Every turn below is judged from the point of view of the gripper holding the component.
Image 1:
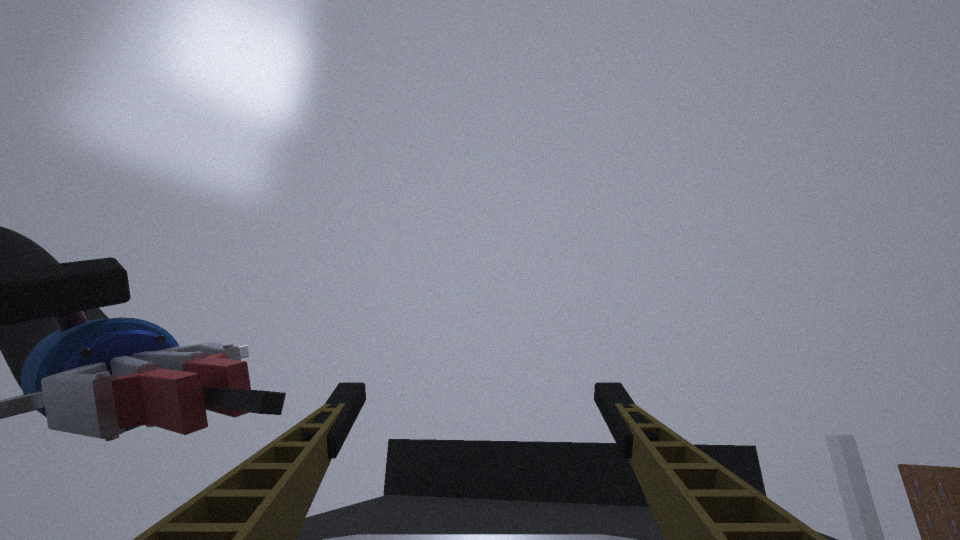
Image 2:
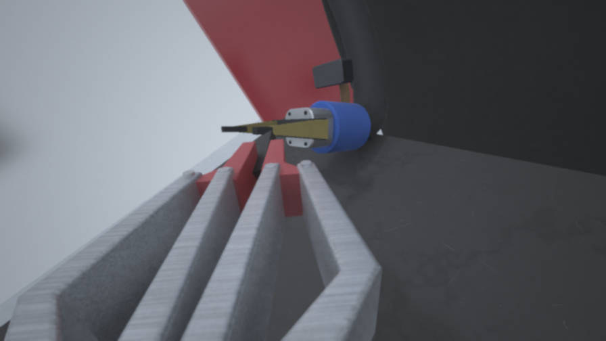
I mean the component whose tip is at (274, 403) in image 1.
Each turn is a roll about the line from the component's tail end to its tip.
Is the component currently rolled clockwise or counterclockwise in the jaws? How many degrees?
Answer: counterclockwise, 24°

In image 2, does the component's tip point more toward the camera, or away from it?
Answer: away

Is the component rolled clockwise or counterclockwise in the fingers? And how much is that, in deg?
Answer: counterclockwise, 24°
